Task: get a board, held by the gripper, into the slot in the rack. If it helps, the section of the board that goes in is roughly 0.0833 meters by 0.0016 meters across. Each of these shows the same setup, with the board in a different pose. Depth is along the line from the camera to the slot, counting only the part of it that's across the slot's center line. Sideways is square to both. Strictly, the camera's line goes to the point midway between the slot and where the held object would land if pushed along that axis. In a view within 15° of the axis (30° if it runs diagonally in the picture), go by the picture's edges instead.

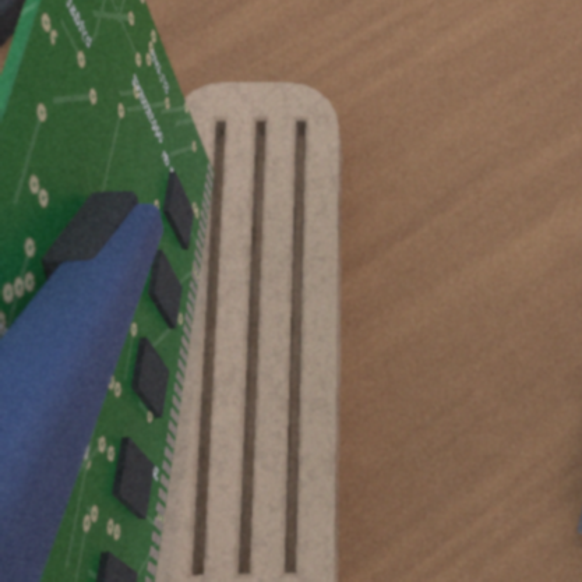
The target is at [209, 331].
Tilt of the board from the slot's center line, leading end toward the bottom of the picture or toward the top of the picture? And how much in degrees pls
Down, 17°
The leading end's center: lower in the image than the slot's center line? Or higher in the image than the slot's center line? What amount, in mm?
Lower, 12.9 mm
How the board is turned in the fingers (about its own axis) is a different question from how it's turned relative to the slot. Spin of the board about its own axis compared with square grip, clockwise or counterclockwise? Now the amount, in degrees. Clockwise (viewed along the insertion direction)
Counterclockwise, 1°
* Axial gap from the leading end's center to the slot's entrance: 21.8 mm

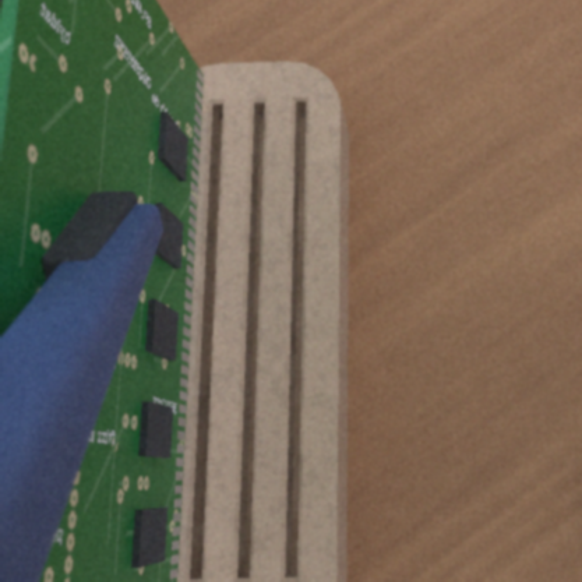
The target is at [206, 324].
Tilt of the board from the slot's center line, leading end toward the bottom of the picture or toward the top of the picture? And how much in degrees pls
0°
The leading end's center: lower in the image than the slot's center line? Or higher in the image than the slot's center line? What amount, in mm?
0.0 mm
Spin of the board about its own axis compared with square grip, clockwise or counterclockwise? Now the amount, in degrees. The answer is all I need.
0°
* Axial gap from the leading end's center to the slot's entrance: 11.6 mm

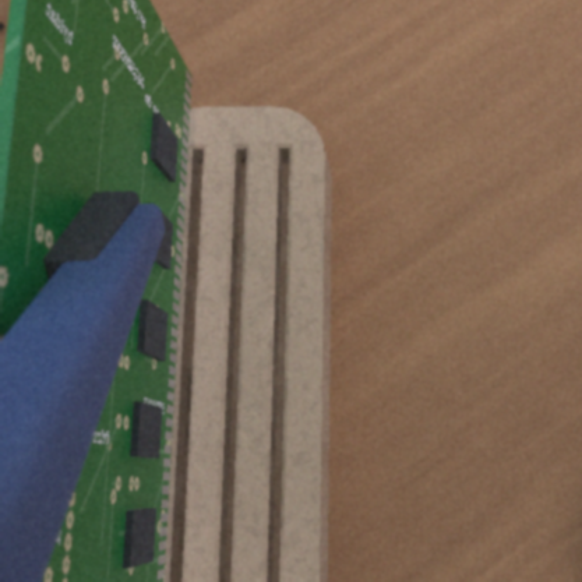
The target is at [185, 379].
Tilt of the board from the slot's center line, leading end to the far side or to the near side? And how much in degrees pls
0°
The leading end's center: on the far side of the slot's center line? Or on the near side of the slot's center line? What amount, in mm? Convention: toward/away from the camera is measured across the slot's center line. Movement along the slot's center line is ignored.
Far side, 4.7 mm
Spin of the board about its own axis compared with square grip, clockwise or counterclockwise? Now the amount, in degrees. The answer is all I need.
0°
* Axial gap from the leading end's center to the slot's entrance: 9.5 mm

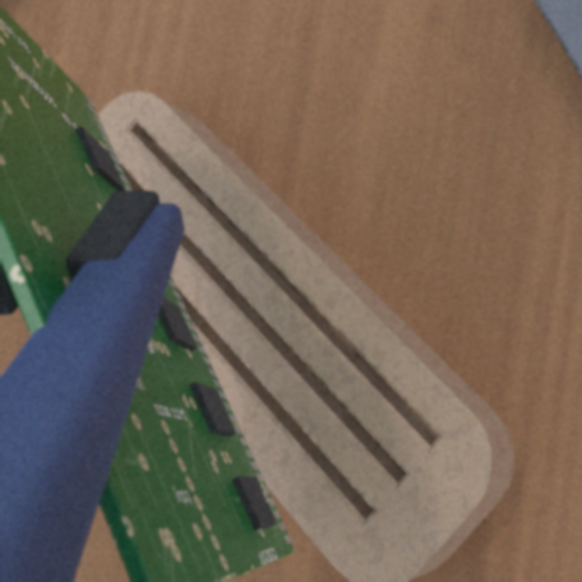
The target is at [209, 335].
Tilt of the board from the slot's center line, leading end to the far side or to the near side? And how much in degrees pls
Far side, 18°
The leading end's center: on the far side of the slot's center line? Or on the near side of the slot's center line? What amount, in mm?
Near side, 1.0 mm
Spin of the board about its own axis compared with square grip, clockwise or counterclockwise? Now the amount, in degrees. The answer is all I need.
Counterclockwise, 26°
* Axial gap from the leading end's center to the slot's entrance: 10.1 mm

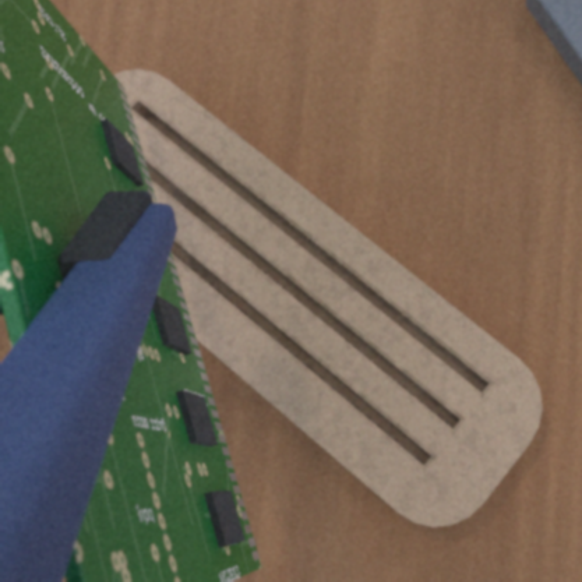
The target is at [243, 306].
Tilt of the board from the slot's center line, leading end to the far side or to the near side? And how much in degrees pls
Far side, 1°
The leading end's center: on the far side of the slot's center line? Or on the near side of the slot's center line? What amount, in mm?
Far side, 4.5 mm
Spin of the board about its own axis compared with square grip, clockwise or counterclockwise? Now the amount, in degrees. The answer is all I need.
Counterclockwise, 18°
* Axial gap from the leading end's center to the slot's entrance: 12.9 mm

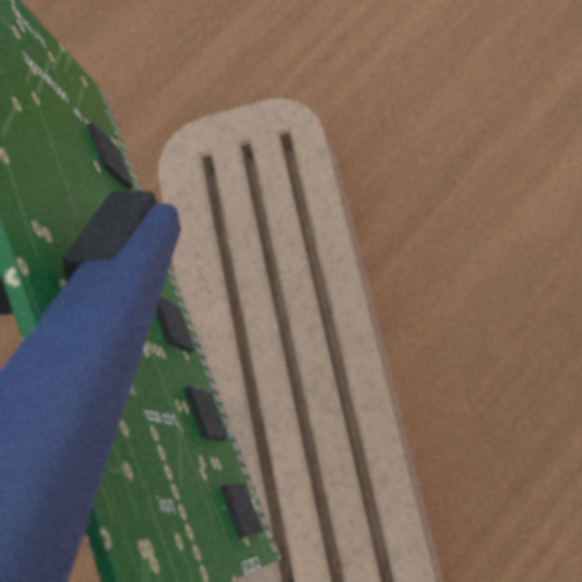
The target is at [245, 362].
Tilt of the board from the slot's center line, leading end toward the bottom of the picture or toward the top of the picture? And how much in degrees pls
Up, 5°
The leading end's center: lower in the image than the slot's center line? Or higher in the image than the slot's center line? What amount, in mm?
Higher, 5.2 mm
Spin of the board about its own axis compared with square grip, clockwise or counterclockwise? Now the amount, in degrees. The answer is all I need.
Counterclockwise, 23°
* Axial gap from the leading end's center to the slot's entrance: 14.6 mm

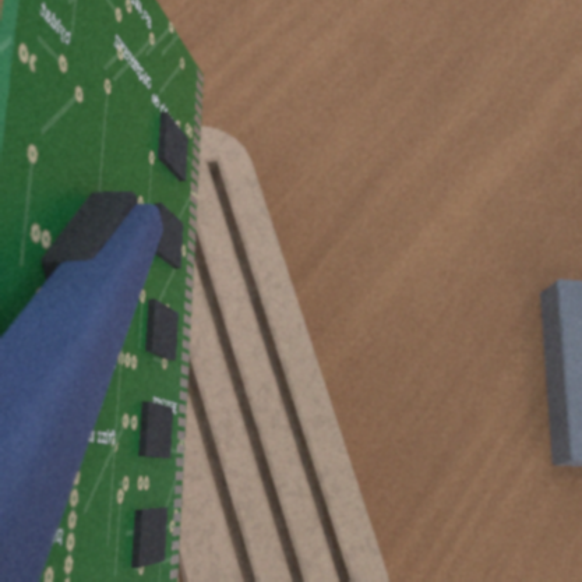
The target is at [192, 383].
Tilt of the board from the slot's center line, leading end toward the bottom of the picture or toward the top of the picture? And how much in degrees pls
Up, 6°
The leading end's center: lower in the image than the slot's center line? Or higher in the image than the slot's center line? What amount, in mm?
Higher, 7.4 mm
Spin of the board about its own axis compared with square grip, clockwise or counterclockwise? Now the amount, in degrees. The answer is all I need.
0°
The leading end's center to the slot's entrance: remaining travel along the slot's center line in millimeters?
Unclear from nearly end-on: probably 17 to 35 mm. A side view would settle it.

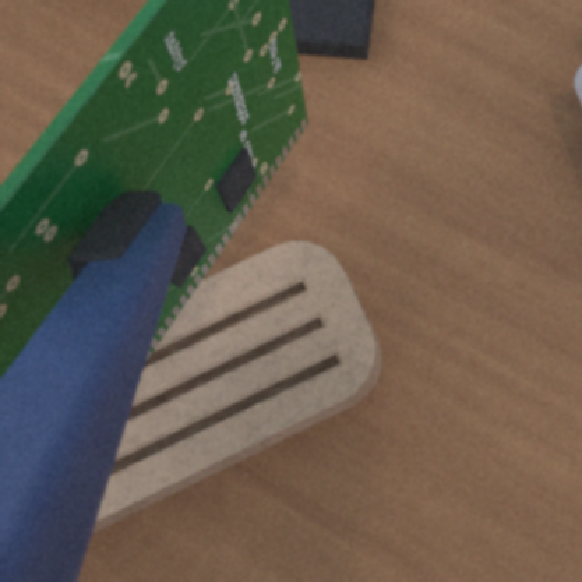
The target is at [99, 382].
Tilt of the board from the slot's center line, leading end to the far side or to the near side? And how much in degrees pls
Far side, 5°
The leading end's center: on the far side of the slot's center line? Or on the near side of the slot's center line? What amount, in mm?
Near side, 17.2 mm
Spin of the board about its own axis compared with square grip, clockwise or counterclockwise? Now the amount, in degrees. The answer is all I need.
Clockwise, 30°
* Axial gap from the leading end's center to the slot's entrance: 24.7 mm
